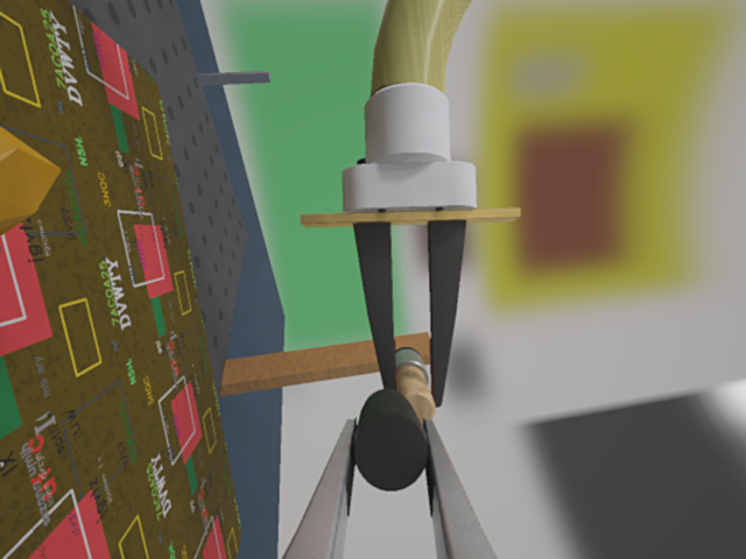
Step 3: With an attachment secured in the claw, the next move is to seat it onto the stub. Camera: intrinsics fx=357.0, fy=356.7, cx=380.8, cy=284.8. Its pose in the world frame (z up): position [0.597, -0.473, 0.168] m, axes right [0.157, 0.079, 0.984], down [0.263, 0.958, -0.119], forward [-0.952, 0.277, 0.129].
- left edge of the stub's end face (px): [401, 411]
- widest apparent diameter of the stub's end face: 31 px
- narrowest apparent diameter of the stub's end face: 30 px
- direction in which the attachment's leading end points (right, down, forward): [-0.01, 0.15, 0.99]

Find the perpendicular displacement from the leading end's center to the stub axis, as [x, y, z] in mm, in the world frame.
[2.6, 0.2, 17.2]
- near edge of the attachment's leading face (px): [383, 388]

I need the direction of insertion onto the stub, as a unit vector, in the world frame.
[-0.96, 0.24, 0.14]
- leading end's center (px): [386, 414]
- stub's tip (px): [417, 410]

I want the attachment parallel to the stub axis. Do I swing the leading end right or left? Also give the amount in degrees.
2 degrees right

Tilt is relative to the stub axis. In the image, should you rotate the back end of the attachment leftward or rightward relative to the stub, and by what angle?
Leftward, 2°
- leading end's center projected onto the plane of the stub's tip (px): [386, 411]

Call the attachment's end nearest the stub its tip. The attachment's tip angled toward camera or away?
away

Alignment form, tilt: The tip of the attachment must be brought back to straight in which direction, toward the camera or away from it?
The tip must be brought back 11° toward the camera.
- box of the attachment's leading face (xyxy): [362, 388, 411, 440]
